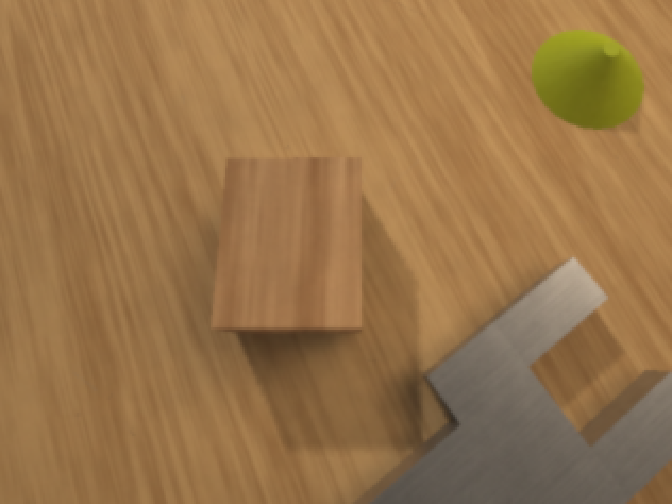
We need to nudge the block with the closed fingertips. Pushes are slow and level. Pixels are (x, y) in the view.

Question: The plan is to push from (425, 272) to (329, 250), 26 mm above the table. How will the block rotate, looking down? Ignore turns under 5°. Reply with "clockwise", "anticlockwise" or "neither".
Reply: neither
